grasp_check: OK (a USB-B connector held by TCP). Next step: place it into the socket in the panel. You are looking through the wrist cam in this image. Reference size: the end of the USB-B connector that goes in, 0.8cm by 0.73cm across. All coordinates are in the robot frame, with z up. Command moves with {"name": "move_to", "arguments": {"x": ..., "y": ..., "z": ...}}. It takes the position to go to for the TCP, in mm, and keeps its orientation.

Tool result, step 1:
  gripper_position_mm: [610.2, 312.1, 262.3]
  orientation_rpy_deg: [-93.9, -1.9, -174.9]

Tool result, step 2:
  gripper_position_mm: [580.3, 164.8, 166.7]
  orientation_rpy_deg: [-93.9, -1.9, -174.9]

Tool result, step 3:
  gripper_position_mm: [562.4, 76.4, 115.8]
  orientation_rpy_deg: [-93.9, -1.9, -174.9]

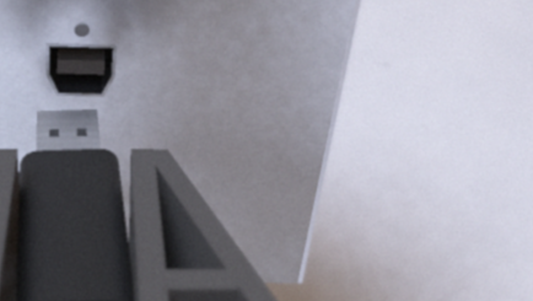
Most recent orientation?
[-93.9, -1.9, -174.9]
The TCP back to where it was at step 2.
{"name": "move_to", "arguments": {"x": 580.3, "y": 164.8, "z": 166.7}}
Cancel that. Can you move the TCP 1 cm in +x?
{"name": "move_to", "arguments": {"x": 572.4, "y": 76.4, "z": 115.8}}
